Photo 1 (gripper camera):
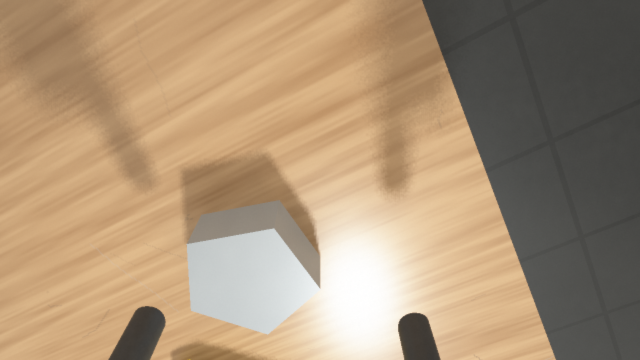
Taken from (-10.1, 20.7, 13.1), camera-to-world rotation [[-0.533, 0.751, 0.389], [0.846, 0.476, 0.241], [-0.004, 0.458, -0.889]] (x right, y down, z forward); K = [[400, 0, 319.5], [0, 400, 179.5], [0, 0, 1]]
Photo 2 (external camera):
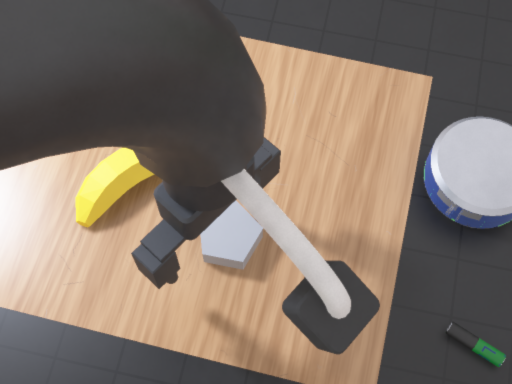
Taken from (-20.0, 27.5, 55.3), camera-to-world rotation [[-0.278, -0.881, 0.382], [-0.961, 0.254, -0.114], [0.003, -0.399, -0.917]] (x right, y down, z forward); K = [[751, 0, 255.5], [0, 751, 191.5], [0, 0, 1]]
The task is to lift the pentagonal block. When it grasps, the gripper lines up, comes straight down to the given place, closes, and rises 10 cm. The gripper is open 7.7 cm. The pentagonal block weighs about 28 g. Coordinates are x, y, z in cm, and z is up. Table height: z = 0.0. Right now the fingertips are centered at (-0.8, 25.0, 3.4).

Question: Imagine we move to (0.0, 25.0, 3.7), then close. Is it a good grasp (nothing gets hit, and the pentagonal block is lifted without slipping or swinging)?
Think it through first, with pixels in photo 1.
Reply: Open fingertips: (153, 337) and (384, 342)
Their height above the table: 3.7 cm
Way in: clear.
Between the pads: nothing. They close 1.8 cm short of it.
Answer: No.
